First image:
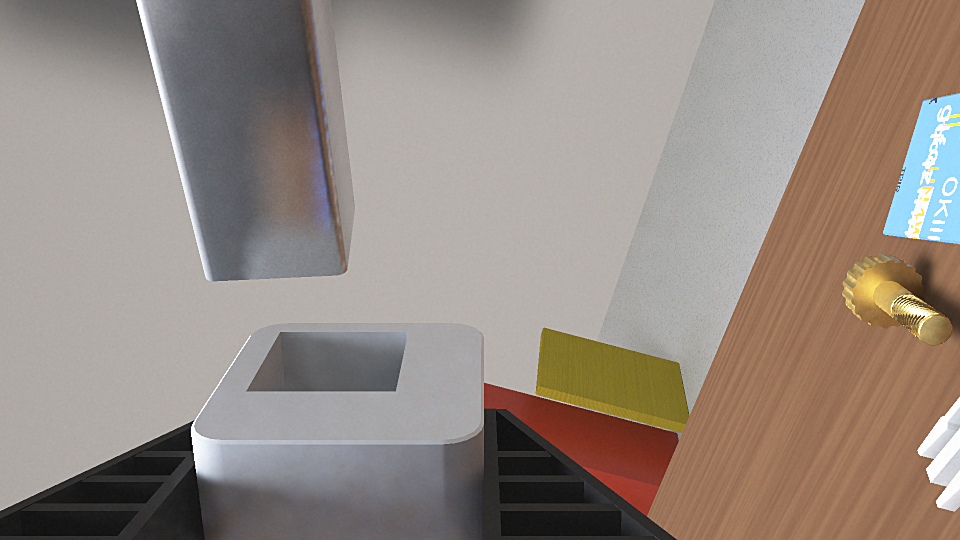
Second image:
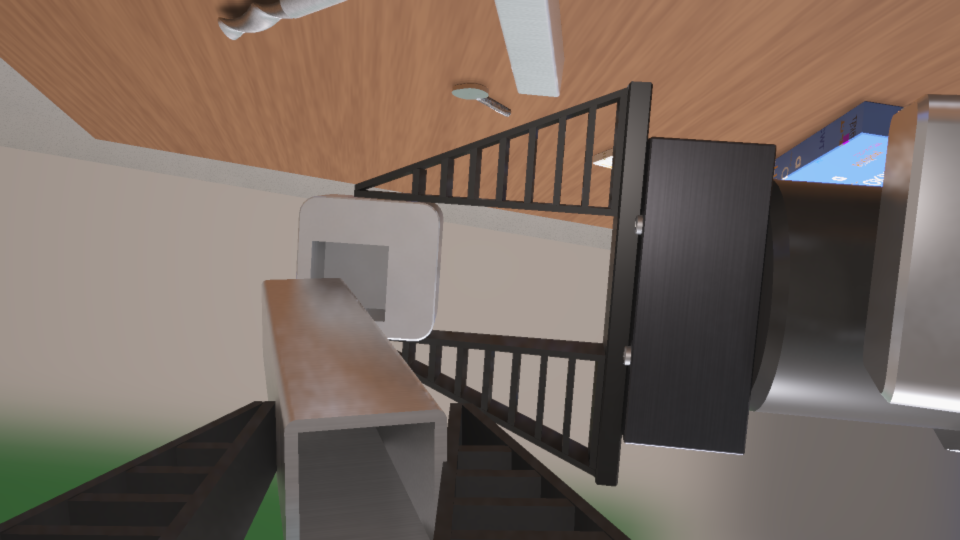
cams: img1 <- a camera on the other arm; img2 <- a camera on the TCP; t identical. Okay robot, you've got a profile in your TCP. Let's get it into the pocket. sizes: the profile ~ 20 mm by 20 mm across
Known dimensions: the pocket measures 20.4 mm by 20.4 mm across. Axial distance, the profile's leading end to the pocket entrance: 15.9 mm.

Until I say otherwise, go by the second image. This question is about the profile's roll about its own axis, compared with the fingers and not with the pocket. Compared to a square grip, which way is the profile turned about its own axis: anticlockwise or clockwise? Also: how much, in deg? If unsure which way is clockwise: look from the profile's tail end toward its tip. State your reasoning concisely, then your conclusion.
Across its tip, its midline runs from (262, 320) to (344, 316)
Square in the fingers, that would run from (262, 320) to (344, 316)
So it's rolled about 0°
Answer: 0 deg

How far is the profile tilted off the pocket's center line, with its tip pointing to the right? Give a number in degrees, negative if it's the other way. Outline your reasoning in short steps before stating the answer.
Tip at (303, 318)
50 mm back along its center line: (323, 370)
If it were straight, that would be at (248, 364)
The difference has a component of 72.3 px to the right
At about 5.28 px/mm, that's 72.3 / 5.28 = 13.7 mm
Its tail end leans asin(13.7 / 50) = 16° that way, so its tip points to the left
Answer: -16

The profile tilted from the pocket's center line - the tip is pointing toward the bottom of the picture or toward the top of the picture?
up

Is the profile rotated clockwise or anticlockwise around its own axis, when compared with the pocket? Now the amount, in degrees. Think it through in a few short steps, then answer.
Across its tip, its midline runs from (262, 320) to (344, 316)
Matched to the pocket, that would run from (262, 318) to (344, 319)
So it's rolled about 3° anticlockwise
Answer: anticlockwise, 3 deg

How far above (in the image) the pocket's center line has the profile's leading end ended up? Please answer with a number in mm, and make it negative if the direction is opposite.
-7.2

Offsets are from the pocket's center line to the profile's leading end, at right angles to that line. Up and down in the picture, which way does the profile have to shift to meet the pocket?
Up
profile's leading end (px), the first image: (284, 239)
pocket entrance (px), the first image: (333, 359)
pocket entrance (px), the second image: (348, 281)
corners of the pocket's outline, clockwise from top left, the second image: (312, 240), (389, 246), (384, 321), (308, 316)
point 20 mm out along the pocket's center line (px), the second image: (335, 292)
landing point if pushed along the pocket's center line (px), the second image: (316, 308)
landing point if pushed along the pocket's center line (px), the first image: (292, 336)

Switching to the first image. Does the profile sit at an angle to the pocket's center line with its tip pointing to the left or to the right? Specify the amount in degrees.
right, 4 deg

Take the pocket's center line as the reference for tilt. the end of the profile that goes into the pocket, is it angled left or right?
right

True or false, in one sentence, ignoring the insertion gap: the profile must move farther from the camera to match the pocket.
False, it must not move farther from the camera.

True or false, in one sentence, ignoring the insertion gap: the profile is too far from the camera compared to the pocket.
True, it is too far from the camera.
